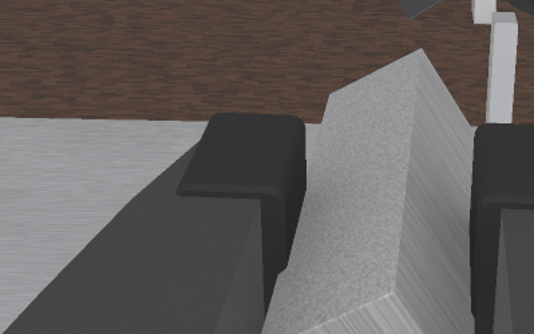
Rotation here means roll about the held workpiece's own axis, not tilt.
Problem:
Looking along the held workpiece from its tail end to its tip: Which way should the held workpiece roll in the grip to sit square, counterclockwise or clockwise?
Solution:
clockwise
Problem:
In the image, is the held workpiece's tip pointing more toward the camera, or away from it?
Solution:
away
